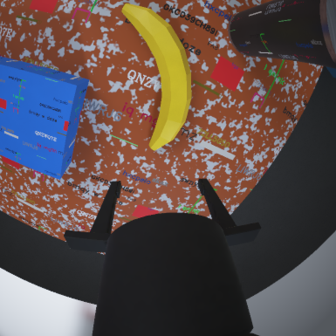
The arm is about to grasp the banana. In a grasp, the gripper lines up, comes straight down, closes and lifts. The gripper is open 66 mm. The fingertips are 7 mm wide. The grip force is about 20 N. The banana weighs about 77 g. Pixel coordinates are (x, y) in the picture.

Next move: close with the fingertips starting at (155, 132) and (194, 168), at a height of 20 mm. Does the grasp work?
No.
